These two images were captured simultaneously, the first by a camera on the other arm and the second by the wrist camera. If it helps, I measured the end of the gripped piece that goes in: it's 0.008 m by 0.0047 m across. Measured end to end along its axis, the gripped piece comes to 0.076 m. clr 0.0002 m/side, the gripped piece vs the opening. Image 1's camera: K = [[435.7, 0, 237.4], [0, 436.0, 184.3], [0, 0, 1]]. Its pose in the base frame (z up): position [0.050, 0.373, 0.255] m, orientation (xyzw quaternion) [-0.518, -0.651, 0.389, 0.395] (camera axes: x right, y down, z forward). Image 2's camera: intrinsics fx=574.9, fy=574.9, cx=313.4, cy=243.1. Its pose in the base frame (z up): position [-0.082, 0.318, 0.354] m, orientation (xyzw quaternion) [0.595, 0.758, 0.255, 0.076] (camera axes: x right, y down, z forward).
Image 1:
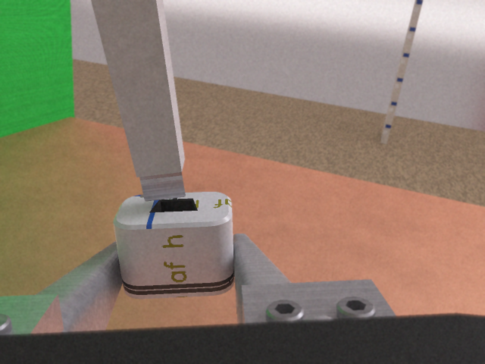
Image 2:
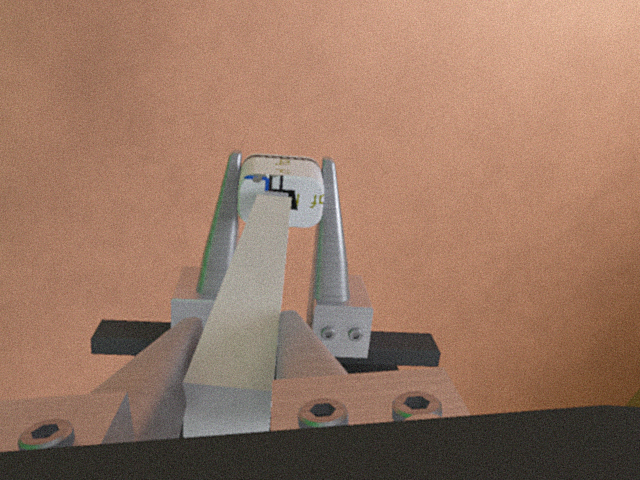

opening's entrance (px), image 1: [174, 205]
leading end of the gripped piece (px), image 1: [166, 194]
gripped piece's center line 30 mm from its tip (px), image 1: [135, 35]
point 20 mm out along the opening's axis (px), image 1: [165, 105]
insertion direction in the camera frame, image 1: [0.03, 0.92, 0.39]
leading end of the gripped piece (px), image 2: [275, 200]
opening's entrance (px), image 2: [281, 199]
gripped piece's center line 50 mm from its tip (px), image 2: [250, 310]
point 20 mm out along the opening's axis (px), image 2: [281, 234]
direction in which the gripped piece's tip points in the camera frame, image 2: [0.03, -0.47, 0.88]
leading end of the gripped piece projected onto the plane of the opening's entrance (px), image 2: [275, 196]
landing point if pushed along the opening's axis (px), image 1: [167, 204]

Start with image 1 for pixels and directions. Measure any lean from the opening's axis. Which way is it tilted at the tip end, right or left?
right

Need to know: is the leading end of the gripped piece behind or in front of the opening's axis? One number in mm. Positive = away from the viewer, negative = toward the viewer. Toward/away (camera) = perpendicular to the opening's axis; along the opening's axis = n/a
0.8

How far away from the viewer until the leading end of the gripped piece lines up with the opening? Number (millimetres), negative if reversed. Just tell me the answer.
-0.8

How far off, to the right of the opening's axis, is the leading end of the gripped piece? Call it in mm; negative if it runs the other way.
-1.4

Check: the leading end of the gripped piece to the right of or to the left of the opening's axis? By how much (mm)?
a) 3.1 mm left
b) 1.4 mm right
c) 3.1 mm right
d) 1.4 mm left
d

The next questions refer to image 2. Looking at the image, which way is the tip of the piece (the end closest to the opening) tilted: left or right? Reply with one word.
right

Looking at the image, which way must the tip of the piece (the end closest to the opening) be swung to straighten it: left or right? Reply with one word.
left

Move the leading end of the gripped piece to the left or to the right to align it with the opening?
right
